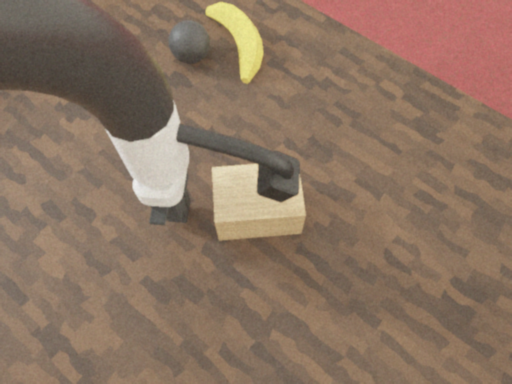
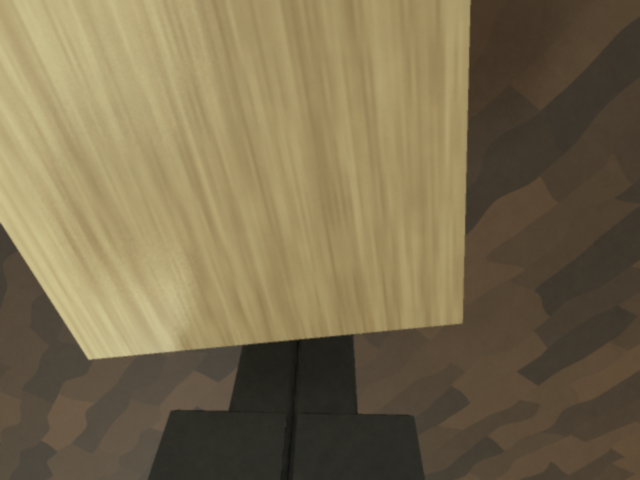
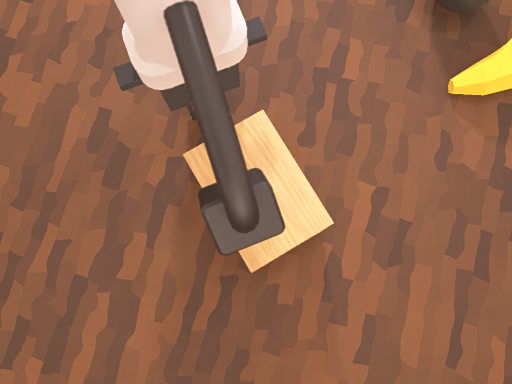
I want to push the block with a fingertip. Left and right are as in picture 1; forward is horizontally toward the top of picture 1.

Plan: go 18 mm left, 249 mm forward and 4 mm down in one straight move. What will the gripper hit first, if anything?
The ball
